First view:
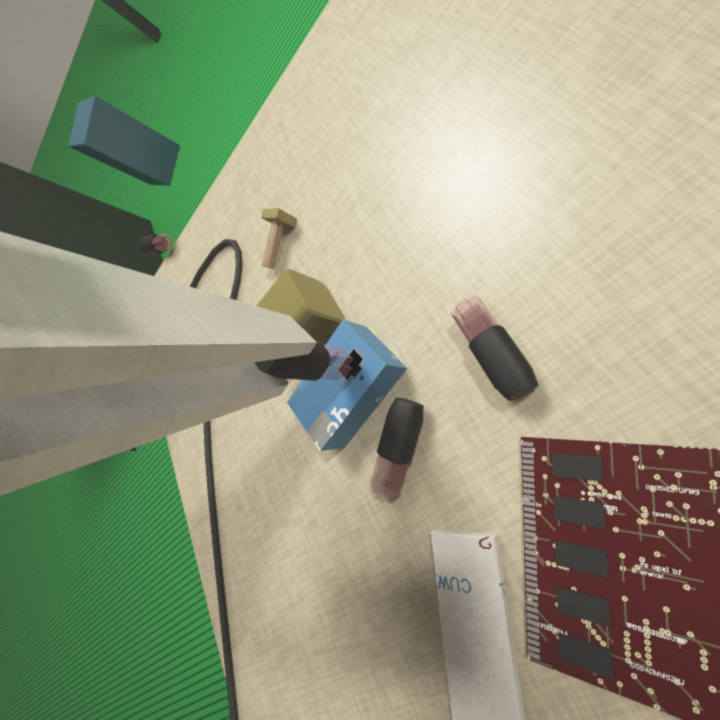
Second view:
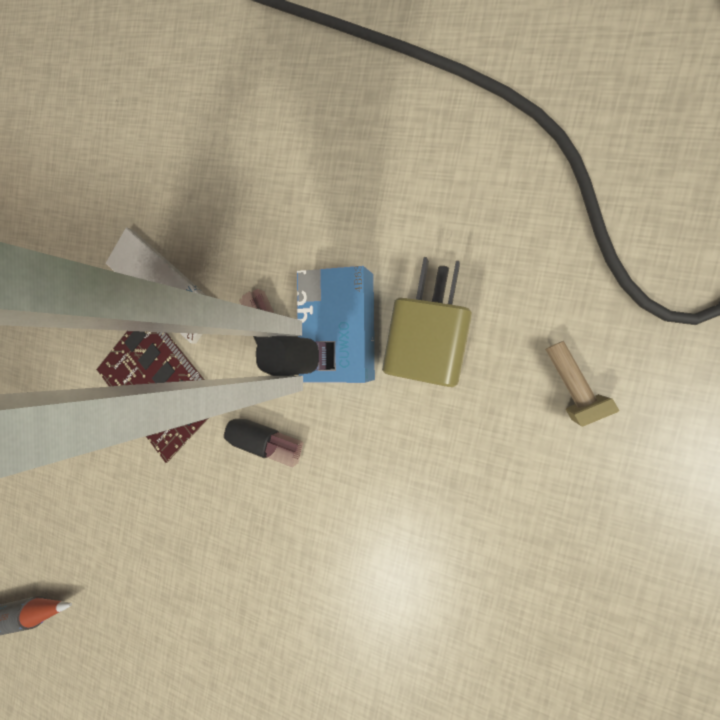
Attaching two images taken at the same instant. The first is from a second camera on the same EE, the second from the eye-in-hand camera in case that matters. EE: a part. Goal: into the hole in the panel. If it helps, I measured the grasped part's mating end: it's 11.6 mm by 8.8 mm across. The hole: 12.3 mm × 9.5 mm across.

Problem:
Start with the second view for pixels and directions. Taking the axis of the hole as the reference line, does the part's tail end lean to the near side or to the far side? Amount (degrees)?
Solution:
0°
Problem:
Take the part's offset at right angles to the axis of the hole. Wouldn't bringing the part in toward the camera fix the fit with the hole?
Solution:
Yes
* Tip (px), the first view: (341, 364)
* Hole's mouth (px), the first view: (350, 364)
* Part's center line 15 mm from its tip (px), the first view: (316, 361)
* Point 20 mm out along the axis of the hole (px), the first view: (318, 359)
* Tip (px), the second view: (318, 356)
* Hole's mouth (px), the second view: (326, 355)
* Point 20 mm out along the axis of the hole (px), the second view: (308, 356)
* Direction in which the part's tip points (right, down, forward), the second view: [0.28, -0.01, 0.96]
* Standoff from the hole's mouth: 7.2 mm
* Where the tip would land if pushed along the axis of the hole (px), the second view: (324, 356)
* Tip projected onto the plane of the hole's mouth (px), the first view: (351, 366)
